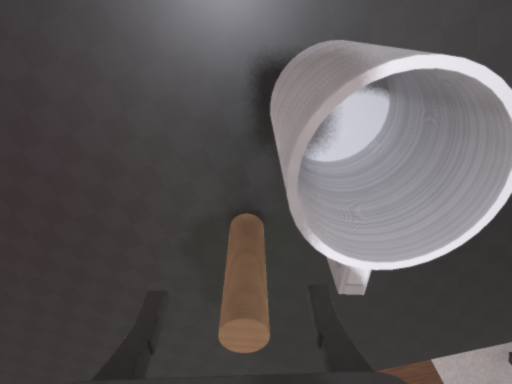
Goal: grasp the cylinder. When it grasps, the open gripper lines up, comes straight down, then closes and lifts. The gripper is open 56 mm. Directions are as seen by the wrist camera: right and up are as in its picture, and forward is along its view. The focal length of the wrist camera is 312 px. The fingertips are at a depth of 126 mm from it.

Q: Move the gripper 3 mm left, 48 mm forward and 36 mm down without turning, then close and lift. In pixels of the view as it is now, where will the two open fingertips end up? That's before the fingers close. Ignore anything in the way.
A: (187, 332) and (287, 328)

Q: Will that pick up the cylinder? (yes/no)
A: no
